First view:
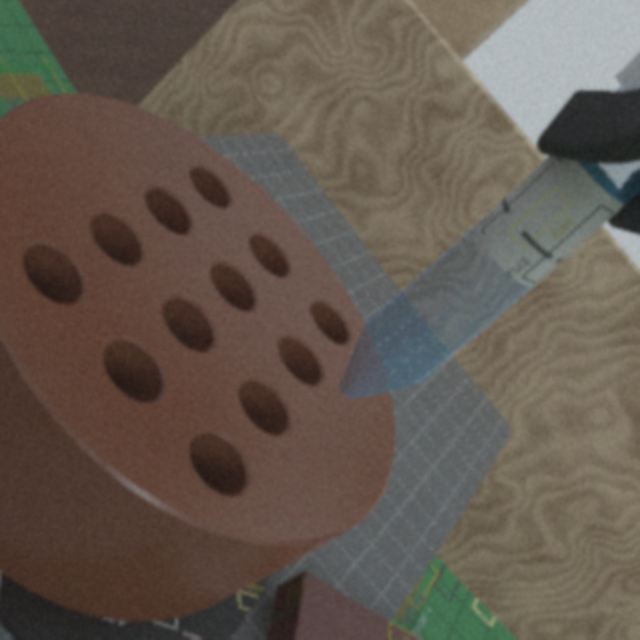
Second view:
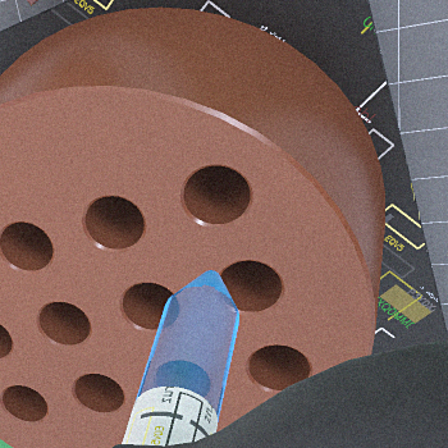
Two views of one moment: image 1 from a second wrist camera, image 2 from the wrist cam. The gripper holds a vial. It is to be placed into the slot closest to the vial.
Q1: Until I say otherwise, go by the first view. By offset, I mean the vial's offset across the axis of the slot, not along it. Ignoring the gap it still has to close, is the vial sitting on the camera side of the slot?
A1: Yes
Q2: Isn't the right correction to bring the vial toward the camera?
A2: No
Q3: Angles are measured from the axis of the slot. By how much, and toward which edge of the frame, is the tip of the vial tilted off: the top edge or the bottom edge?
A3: 3° toward the bottom edge
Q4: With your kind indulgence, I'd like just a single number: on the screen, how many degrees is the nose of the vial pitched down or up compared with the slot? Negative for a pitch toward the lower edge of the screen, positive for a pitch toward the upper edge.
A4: -3°
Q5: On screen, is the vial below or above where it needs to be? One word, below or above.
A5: below
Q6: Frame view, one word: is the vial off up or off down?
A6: down
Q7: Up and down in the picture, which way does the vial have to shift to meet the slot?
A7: Up
